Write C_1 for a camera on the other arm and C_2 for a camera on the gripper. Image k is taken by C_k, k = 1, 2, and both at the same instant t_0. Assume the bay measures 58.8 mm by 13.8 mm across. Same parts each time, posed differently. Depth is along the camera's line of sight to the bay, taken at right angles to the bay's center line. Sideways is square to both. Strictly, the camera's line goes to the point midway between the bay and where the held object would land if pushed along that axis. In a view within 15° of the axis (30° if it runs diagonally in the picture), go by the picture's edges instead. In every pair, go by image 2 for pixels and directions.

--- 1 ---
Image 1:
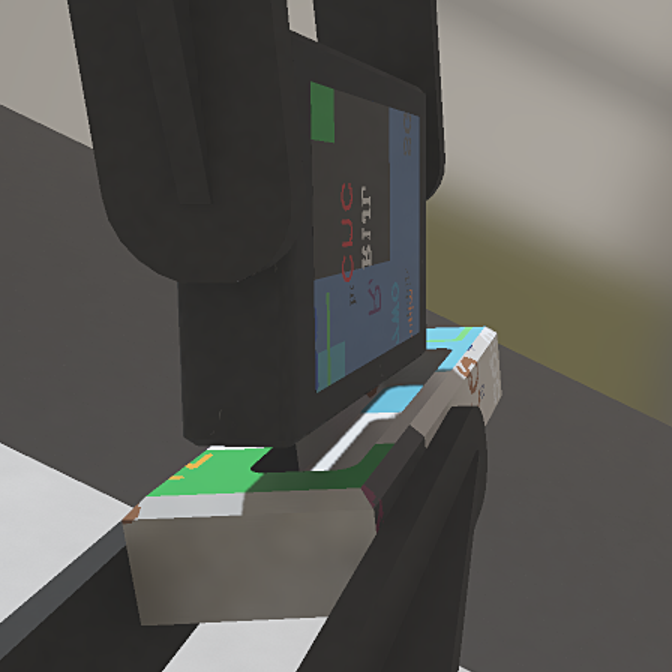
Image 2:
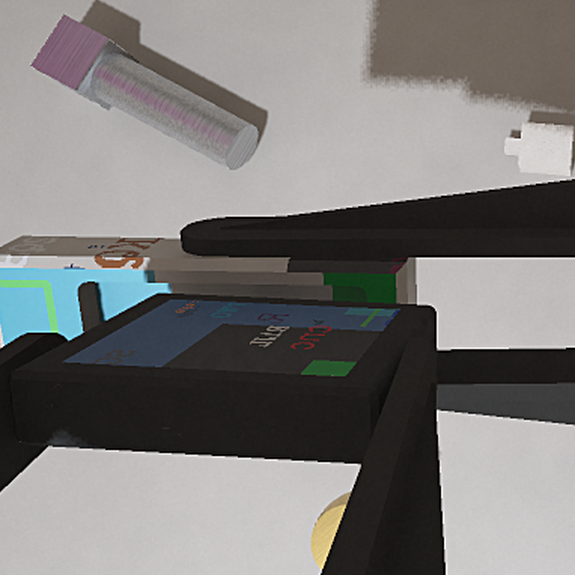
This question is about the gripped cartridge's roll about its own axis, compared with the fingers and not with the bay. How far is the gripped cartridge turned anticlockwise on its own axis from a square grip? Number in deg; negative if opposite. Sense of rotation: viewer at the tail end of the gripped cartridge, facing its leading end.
0

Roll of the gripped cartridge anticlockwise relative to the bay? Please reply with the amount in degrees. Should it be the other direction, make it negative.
0

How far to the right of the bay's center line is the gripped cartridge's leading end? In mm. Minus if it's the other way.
16.1
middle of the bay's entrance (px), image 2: x=225, y=315
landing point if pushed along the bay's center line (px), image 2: x=303, y=315

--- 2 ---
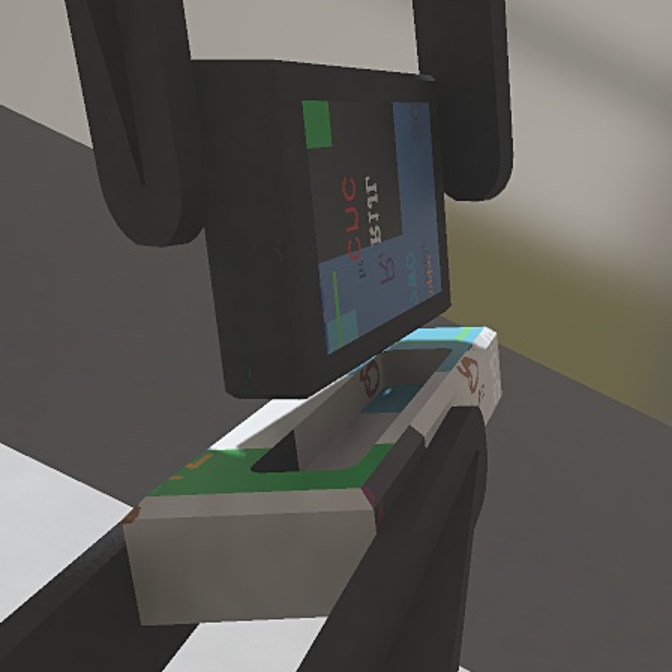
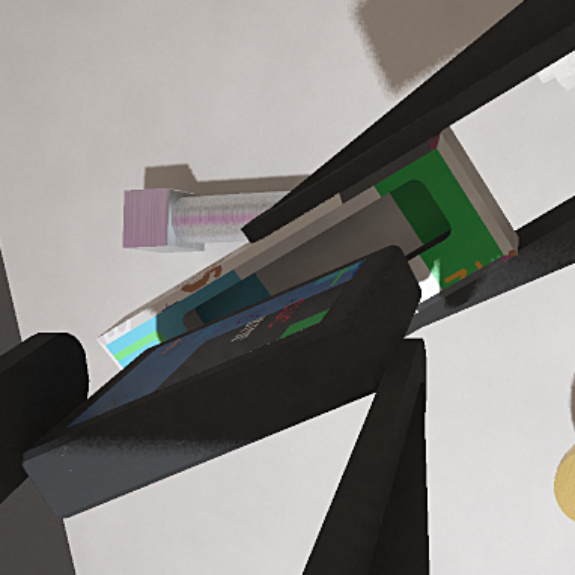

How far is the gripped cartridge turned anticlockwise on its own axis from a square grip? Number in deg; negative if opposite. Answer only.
25

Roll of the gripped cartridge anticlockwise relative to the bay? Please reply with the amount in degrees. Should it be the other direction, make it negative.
-7

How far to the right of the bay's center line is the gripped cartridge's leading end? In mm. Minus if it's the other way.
-5.6
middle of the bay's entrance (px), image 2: x=315, y=276
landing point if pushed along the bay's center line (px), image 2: x=291, y=312

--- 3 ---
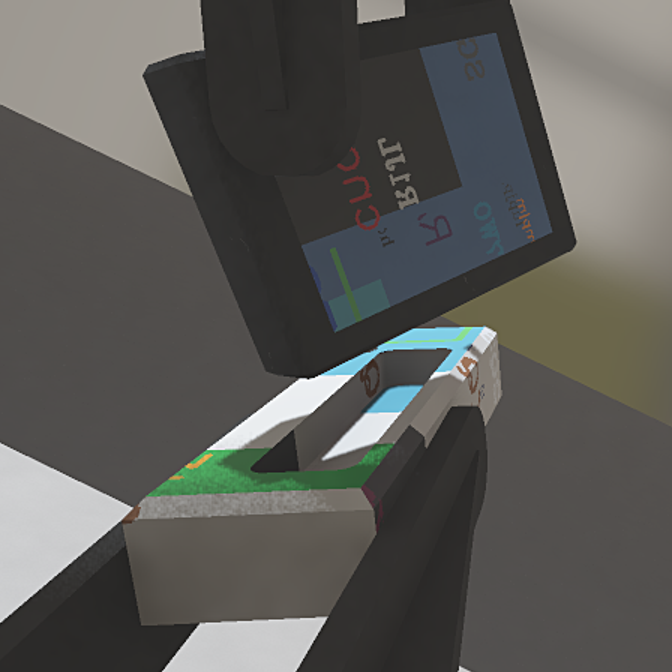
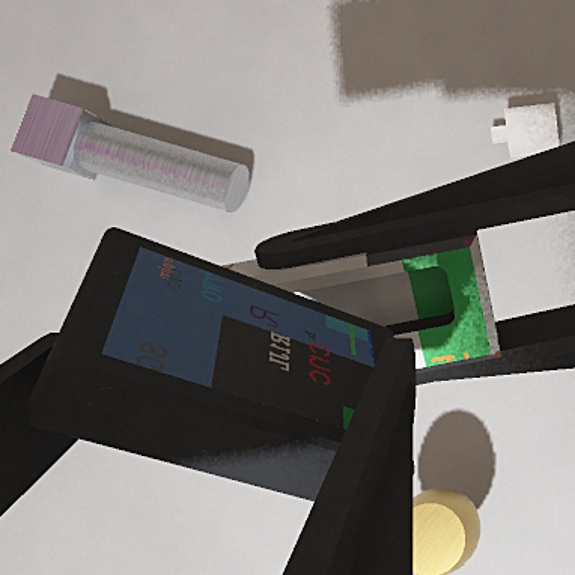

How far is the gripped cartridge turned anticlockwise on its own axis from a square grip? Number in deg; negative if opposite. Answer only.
-30

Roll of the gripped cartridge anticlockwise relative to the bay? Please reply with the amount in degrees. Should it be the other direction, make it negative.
-39

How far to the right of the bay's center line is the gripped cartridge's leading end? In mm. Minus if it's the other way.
-13.2
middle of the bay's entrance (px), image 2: x=316, y=320
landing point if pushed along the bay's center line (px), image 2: x=262, y=283
